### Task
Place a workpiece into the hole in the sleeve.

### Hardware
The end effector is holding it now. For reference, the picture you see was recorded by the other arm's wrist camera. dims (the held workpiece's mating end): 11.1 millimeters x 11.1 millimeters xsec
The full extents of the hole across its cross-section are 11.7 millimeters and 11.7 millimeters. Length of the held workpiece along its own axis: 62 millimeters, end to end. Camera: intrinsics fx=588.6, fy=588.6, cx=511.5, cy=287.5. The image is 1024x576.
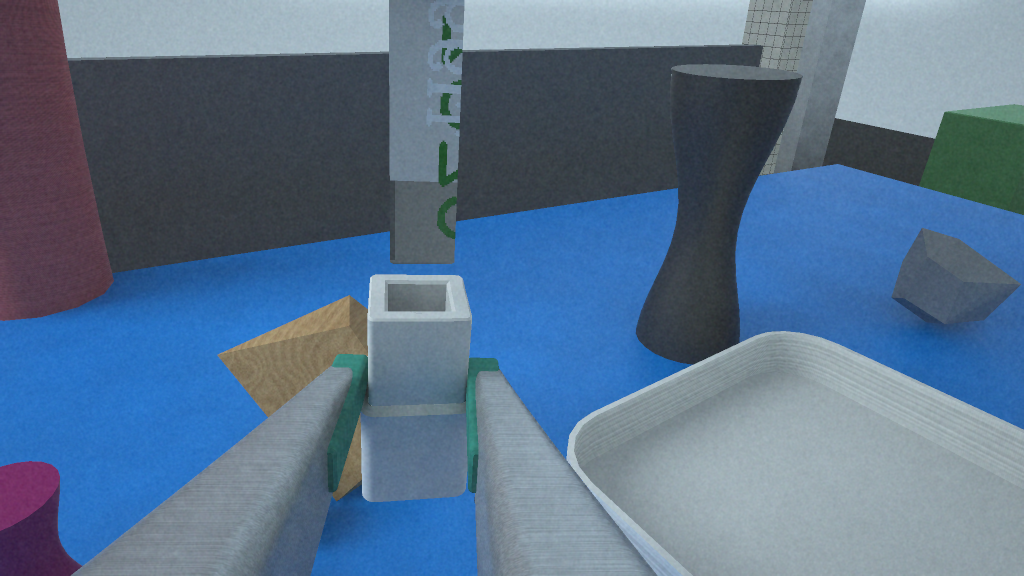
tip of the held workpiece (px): (421, 254)
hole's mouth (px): (418, 295)
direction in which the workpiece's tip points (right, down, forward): [-0.08, 0.92, 0.39]
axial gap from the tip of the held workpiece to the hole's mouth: 9 mm
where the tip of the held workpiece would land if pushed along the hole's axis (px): (419, 299)
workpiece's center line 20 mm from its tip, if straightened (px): (424, 145)
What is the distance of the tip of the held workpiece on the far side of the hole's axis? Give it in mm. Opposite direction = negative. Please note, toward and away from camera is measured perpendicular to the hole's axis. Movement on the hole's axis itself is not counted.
-2
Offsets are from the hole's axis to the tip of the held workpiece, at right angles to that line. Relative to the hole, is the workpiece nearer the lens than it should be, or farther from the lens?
Nearer
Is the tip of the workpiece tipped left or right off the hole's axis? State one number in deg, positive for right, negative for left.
1
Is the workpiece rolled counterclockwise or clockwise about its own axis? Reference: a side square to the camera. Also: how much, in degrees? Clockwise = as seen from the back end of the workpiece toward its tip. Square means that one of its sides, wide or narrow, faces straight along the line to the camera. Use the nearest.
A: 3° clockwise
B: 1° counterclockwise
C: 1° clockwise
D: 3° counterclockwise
D
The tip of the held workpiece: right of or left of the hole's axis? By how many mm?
0 mm
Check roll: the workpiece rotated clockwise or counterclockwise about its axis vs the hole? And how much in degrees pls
0°
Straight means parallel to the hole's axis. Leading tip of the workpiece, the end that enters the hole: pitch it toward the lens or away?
Away
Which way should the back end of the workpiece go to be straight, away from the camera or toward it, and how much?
Toward the camera, 4 degrees.
